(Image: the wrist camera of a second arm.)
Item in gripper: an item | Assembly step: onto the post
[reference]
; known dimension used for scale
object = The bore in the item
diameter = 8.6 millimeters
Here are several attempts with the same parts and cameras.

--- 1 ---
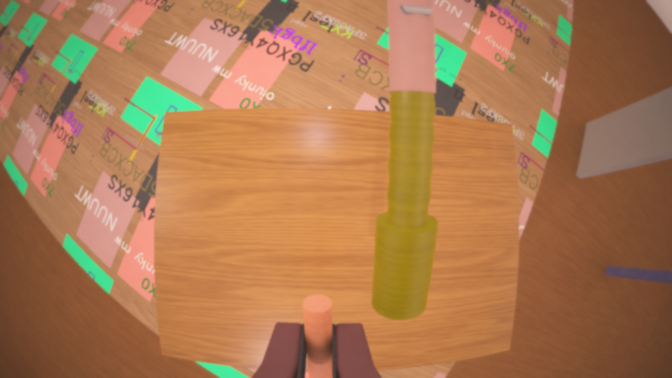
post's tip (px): [317, 303]

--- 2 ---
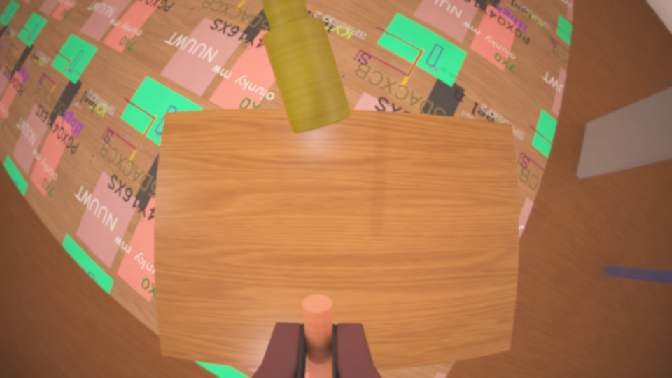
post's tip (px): [317, 303]

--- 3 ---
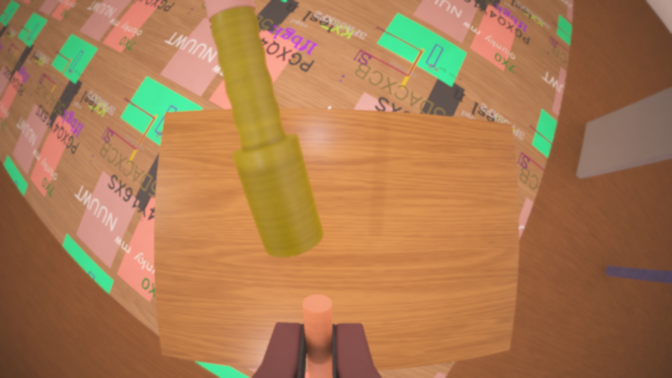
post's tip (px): [317, 303]

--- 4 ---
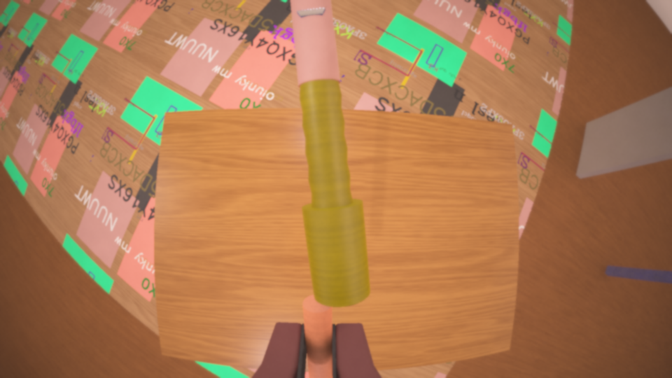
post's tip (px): [317, 303]

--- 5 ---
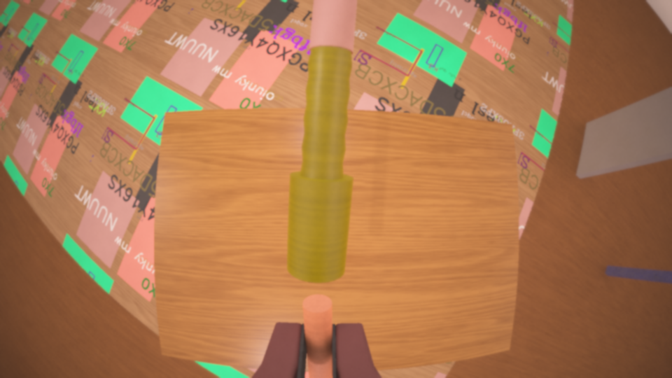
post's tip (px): [317, 303]

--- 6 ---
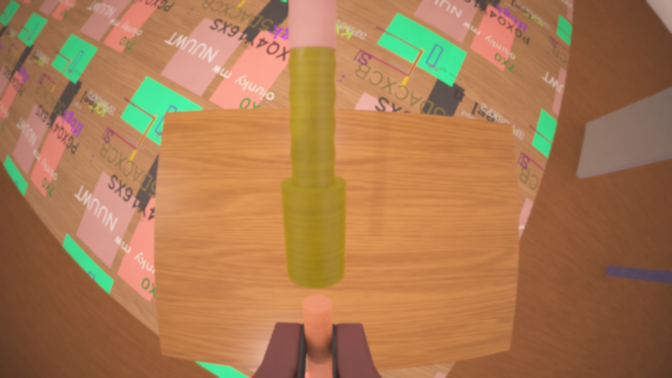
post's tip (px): [317, 303]

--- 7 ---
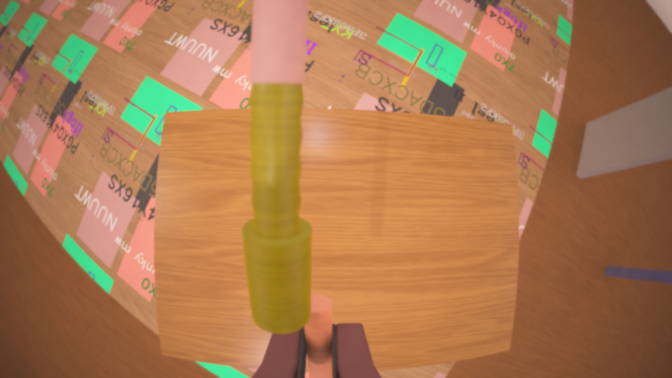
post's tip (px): [317, 303]

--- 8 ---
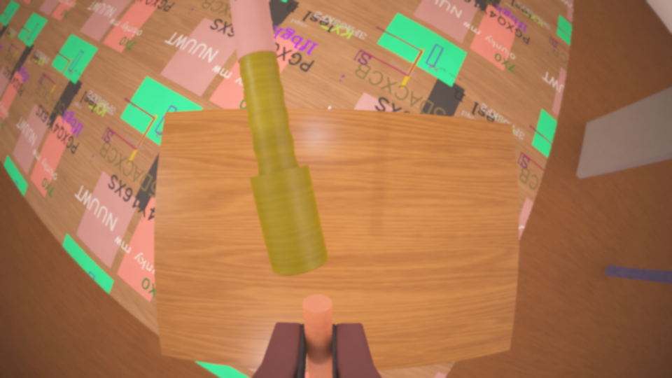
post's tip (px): [317, 303]
